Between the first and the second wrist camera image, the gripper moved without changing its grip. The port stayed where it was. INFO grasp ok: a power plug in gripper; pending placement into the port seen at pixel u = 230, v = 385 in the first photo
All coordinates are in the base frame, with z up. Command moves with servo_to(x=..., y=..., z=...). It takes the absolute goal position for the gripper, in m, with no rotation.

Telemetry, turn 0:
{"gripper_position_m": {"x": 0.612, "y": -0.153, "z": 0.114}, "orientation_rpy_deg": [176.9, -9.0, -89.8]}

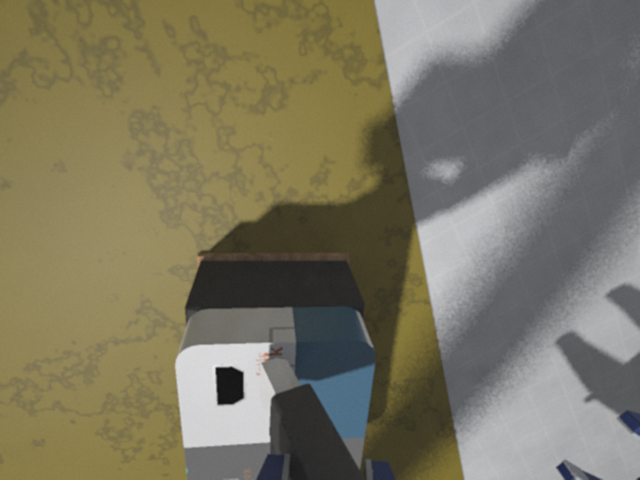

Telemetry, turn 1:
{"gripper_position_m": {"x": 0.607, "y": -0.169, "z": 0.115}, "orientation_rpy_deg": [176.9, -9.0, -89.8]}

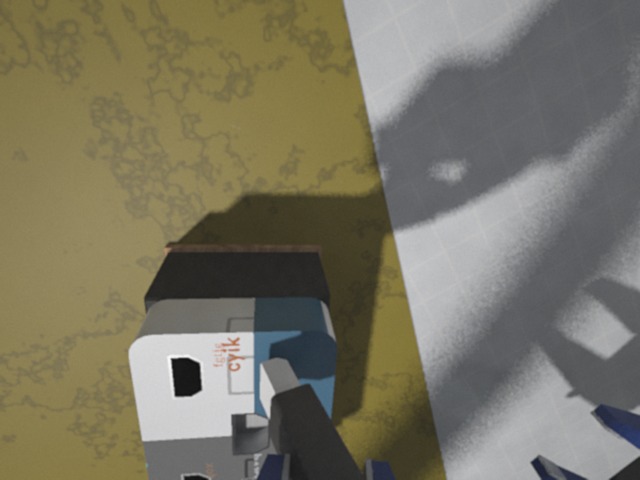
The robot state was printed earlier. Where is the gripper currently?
{"x": 0.607, "y": -0.169, "z": 0.115}
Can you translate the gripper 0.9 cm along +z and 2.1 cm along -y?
servo_to(x=0.607, y=-0.190, z=0.124)
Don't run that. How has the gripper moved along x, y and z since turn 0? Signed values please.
{"x": -0.005, "y": -0.016, "z": 0.001}
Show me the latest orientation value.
[176.9, -9.0, -89.8]
